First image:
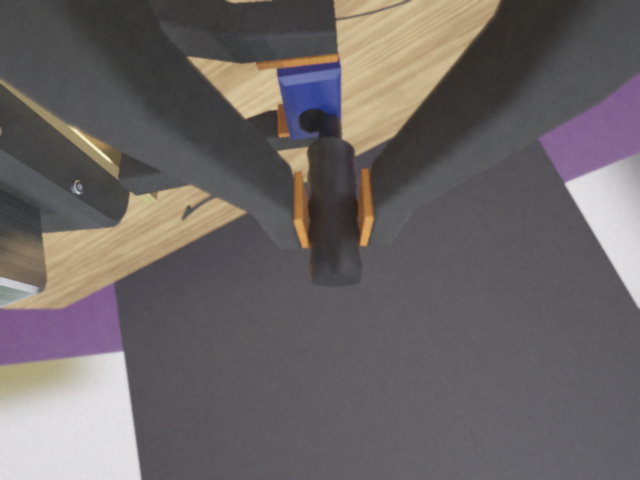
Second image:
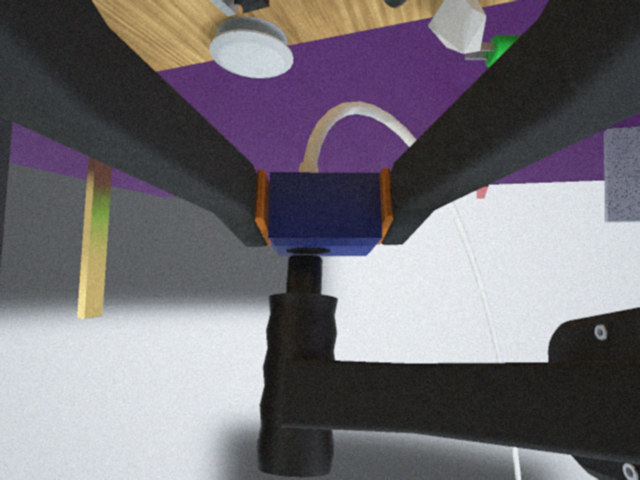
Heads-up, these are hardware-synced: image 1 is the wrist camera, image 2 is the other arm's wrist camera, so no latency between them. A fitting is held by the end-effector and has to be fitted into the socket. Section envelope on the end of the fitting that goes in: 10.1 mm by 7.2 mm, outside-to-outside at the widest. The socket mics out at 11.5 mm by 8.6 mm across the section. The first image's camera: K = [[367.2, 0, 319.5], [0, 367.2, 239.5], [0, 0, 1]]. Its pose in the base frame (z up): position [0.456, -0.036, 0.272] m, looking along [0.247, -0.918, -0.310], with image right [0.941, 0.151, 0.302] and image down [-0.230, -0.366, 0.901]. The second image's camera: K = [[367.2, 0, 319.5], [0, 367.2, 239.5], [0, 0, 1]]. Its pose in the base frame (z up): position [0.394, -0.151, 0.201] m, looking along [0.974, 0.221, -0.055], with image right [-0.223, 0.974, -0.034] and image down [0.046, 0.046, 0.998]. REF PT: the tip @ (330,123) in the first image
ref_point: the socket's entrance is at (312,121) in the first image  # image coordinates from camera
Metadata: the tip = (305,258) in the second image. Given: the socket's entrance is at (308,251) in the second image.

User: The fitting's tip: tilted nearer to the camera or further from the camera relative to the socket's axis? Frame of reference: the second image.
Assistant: Further
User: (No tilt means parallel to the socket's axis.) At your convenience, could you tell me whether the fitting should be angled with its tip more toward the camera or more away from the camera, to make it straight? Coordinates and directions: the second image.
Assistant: Toward
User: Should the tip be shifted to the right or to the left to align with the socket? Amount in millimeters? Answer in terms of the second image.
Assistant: Right, 0.8 mm
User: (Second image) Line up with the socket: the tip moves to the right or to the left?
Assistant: Right
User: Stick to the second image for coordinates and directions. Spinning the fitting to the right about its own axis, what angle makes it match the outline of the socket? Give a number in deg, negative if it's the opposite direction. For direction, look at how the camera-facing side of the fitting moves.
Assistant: 8.3
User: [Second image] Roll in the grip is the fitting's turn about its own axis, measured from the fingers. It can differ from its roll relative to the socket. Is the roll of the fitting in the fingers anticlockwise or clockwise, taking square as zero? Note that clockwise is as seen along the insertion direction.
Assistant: Anticlockwise
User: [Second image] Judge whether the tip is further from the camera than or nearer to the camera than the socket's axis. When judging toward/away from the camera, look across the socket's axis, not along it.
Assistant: Further
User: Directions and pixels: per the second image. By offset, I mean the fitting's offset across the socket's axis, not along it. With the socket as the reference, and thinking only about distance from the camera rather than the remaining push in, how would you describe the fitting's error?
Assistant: Further from the camera than the target
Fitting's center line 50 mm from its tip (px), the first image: (335,272)
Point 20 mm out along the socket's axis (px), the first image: (321,174)
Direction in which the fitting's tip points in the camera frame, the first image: [-0.02, -0.95, 0.30]
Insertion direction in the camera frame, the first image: [-0.13, -0.93, 0.35]
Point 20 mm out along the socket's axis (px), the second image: (308,326)
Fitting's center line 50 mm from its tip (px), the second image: (294,457)
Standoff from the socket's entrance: 1.0 mm
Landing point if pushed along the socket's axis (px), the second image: (305,254)
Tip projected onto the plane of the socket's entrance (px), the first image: (329,120)
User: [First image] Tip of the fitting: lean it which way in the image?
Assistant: Left
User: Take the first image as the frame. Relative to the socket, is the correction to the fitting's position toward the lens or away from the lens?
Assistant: Toward the lens
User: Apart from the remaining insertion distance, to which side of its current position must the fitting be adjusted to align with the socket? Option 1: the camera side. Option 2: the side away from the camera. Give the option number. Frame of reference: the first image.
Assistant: 1
